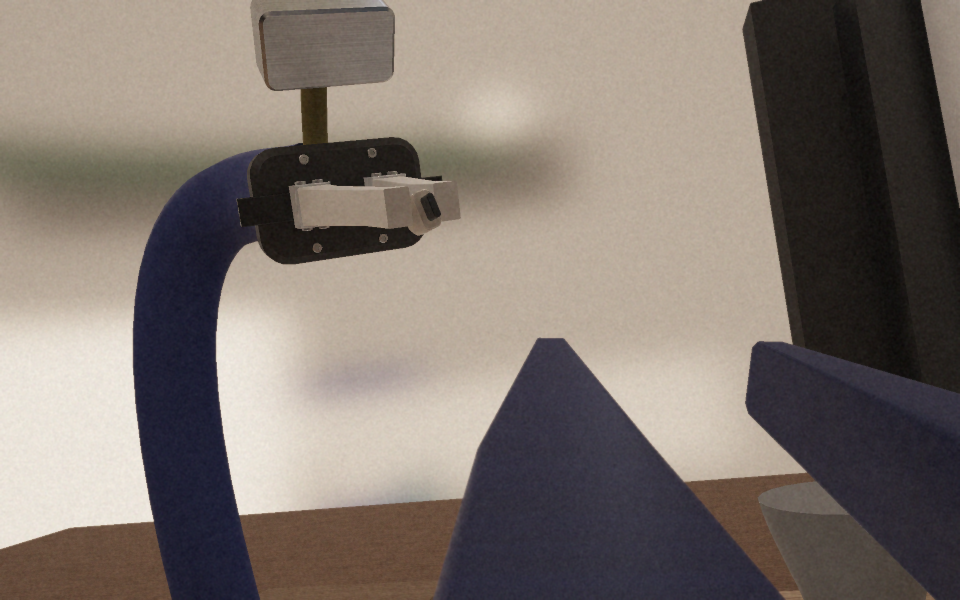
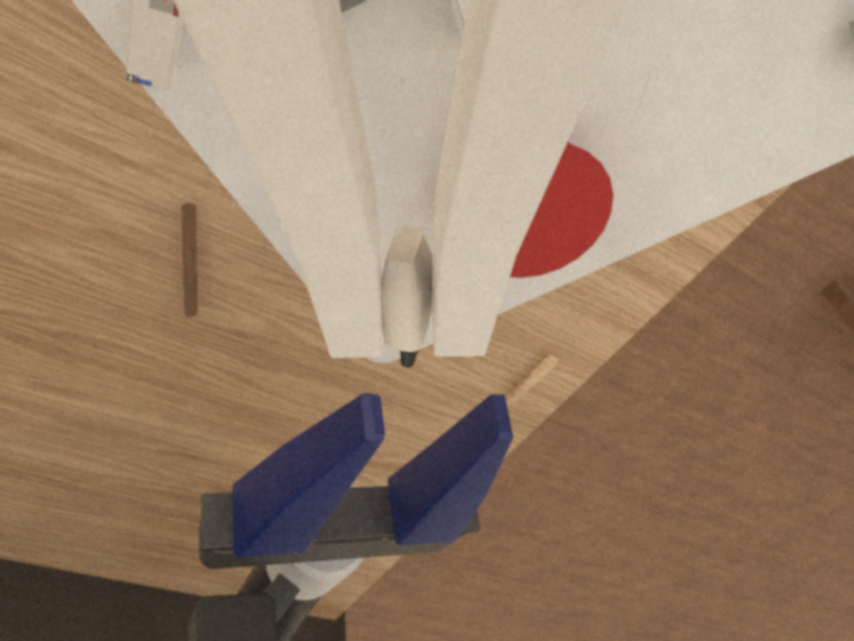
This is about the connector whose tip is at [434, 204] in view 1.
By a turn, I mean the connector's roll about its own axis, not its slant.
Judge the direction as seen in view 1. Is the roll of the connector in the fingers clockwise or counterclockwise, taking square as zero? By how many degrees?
13 deg counterclockwise
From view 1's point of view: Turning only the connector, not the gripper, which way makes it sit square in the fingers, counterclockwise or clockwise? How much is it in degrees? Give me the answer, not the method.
13 deg clockwise
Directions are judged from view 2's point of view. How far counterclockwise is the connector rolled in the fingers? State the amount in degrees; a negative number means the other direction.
-13
